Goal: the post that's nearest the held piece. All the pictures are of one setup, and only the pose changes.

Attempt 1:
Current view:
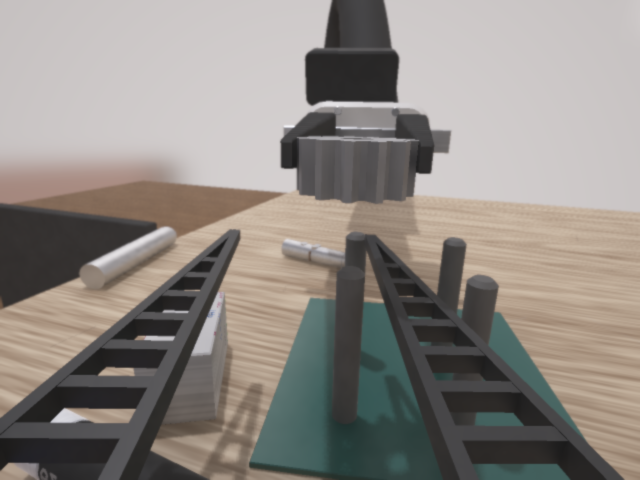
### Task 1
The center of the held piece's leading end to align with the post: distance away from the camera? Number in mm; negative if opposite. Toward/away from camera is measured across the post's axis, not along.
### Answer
0.0
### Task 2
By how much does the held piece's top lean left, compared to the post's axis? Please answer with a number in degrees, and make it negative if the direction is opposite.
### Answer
0
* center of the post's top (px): [351, 269]

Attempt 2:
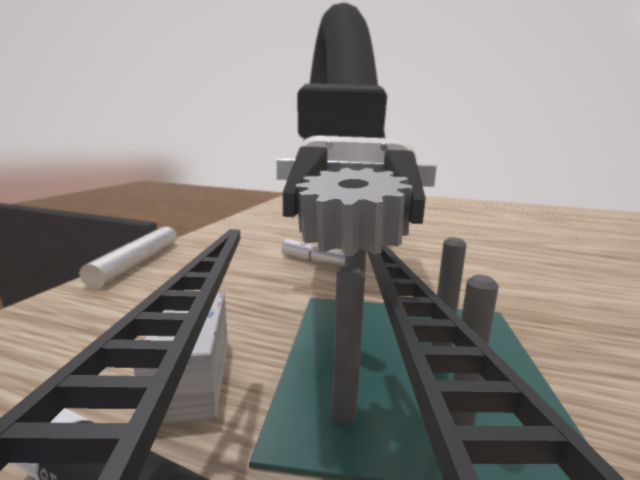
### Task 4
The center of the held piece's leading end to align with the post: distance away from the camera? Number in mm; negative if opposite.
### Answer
-4.4
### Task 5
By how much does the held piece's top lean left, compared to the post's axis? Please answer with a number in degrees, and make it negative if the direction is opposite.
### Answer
3
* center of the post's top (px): [351, 269]

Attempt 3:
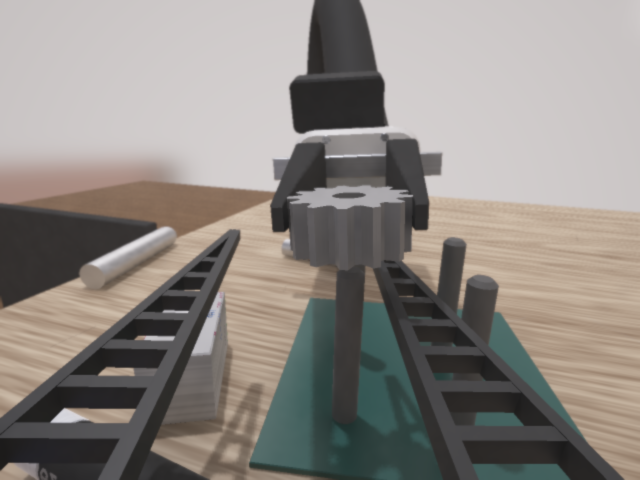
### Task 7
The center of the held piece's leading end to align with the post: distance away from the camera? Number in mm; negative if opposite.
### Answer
8.2
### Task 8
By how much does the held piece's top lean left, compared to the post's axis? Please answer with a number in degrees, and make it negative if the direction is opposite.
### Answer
4
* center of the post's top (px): [351, 269]

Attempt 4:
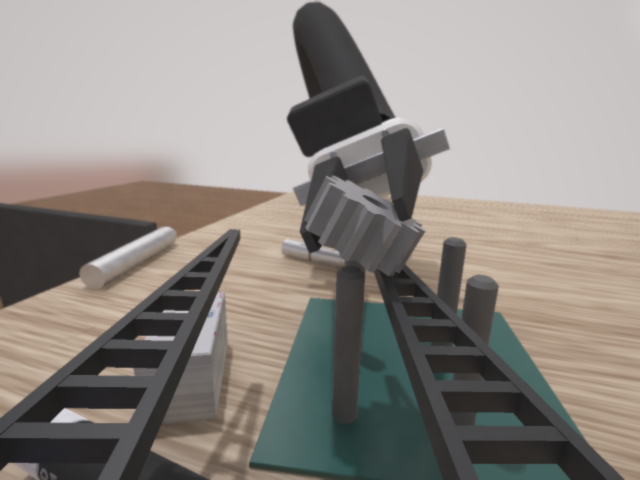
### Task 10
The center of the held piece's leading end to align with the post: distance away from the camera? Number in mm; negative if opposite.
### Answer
-3.3
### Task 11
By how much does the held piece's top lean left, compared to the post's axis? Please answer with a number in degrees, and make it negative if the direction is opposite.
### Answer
-26
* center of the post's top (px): [351, 269]

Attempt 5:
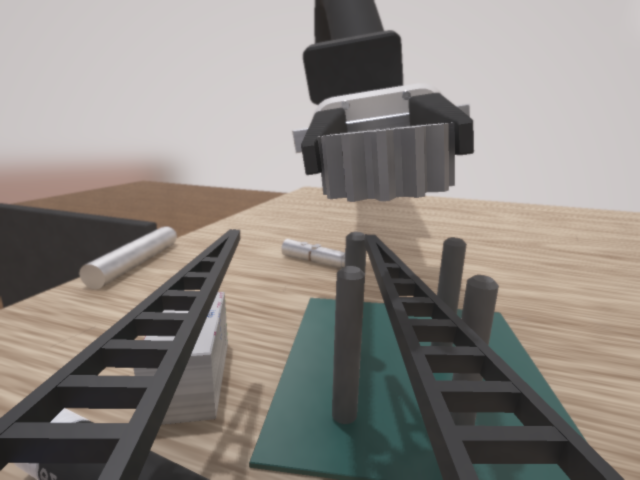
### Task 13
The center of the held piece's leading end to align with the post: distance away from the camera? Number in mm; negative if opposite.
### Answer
9.6
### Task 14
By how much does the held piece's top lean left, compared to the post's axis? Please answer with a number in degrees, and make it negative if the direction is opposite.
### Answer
7
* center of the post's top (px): [351, 269]

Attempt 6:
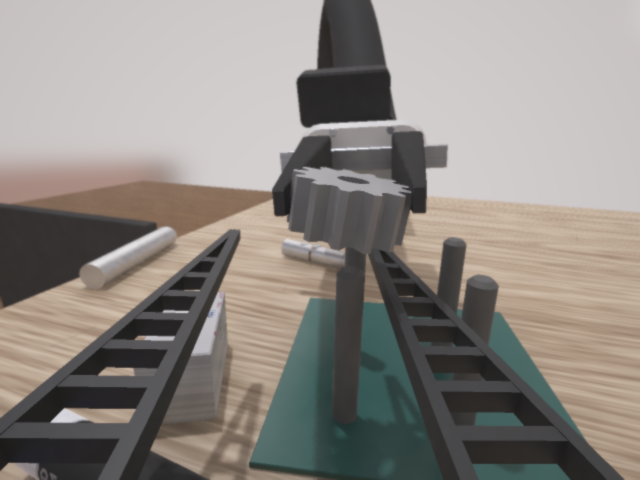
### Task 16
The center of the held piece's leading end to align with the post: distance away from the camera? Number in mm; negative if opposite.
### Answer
4.1
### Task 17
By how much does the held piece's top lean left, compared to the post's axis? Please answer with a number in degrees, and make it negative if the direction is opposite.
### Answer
-8
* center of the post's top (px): [351, 269]

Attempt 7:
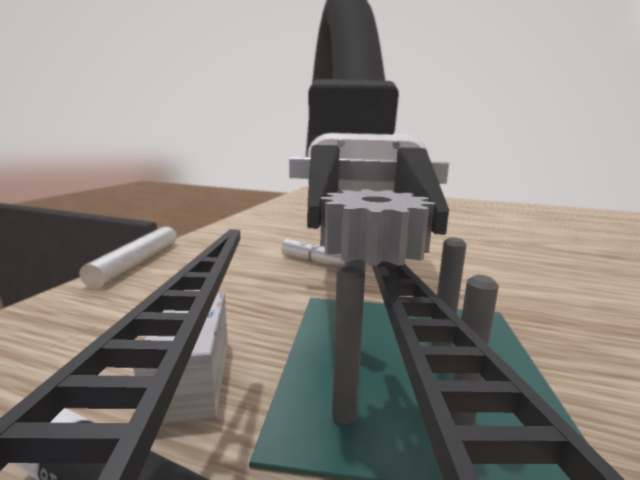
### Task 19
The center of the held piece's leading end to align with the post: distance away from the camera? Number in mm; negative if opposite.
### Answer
-4.6
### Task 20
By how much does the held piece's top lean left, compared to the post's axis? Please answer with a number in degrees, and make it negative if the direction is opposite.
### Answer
0
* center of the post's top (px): [351, 269]

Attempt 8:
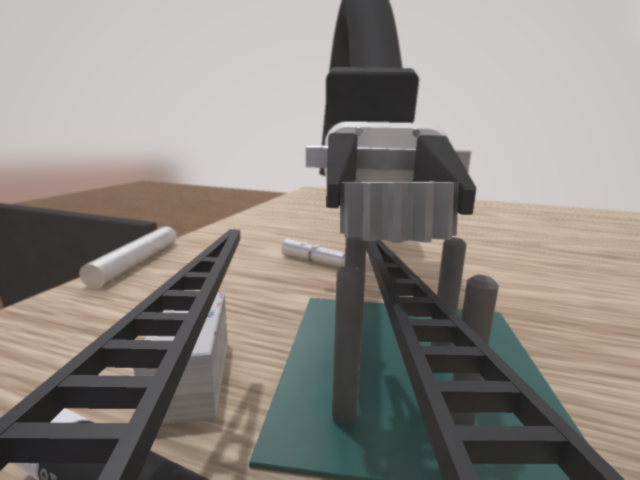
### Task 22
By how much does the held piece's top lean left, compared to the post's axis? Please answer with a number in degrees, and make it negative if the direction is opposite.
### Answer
3
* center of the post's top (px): [351, 269]
